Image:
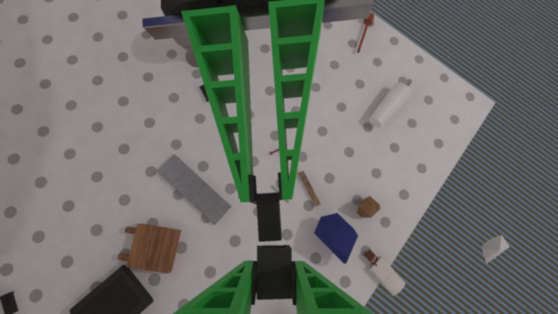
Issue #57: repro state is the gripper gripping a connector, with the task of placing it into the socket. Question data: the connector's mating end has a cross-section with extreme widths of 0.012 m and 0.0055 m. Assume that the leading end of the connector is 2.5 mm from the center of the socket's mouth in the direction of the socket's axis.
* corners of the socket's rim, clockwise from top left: [261, 246], [285, 245], [286, 247], [261, 248]
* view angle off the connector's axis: 81 deg
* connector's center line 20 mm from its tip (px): [268, 202]

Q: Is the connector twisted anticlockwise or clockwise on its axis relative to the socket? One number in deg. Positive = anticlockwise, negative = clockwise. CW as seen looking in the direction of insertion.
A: -9

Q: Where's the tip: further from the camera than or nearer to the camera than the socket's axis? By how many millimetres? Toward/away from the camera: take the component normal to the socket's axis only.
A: Can't tell exactly from this view: probably between 1 mm nearer and 11 mm further. A closer look or another angle would help.

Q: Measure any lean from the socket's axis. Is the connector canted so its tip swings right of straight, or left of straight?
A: Right

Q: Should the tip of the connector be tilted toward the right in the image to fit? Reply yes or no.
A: no
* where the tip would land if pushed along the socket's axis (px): [270, 245]

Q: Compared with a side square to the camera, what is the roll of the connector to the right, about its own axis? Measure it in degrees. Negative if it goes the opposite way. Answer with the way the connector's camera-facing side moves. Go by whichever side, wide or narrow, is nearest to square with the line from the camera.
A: -6
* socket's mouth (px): [273, 246]
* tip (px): [270, 240]
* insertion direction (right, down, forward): [0.00, 0.99, -0.12]
